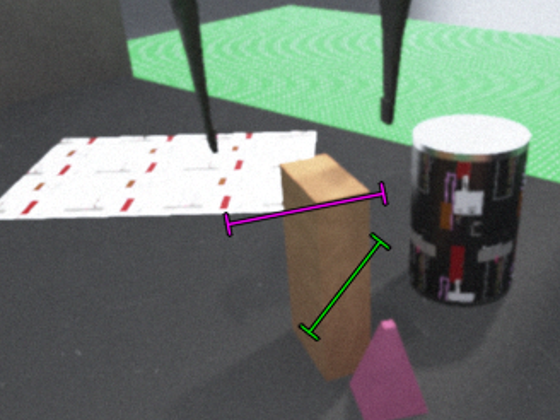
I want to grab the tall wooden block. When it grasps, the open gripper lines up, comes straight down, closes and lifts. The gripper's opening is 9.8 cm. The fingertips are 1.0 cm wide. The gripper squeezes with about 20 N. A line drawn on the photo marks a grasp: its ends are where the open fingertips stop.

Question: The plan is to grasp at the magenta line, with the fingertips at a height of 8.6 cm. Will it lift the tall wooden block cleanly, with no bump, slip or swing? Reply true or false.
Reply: true
